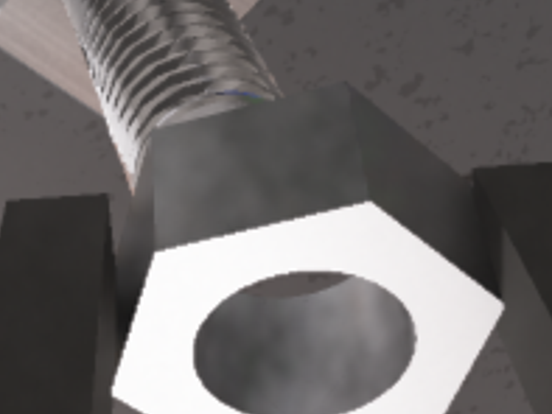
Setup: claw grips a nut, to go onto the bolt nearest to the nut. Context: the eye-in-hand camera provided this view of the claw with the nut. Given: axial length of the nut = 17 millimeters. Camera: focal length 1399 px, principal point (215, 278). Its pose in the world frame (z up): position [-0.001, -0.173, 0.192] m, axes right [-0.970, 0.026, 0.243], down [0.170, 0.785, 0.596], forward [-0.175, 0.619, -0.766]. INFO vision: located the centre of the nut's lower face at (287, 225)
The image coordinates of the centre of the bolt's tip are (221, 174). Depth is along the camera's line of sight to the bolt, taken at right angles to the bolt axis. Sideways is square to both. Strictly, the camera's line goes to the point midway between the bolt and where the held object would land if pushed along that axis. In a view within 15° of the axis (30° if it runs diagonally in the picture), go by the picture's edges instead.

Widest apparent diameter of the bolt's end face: 167 px
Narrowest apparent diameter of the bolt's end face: 134 px
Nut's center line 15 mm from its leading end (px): (302, 334)
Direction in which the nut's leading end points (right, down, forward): [-0.05, -0.70, 0.71]
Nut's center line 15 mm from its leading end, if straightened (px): (333, 317)
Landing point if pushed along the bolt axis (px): (250, 151)

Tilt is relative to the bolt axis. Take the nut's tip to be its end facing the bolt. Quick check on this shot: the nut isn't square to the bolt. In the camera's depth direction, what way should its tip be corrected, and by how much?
Away from the camera, 2°

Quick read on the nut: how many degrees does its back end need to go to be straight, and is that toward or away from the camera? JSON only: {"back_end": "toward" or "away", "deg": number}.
{"back_end": "toward", "deg": 2}

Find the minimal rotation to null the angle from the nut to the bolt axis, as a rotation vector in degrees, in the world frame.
[6, -11, 0]

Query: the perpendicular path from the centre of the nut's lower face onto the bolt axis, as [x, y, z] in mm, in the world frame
[3.2, 2.3, 0.0]

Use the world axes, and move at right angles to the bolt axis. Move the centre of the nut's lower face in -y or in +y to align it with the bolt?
+y

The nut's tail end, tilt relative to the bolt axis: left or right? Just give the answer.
Left

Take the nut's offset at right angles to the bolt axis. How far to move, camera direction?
1.0 mm away from the camera.

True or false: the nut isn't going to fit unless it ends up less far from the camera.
False

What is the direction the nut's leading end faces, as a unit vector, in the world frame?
[-0.19, -0.11, -0.98]
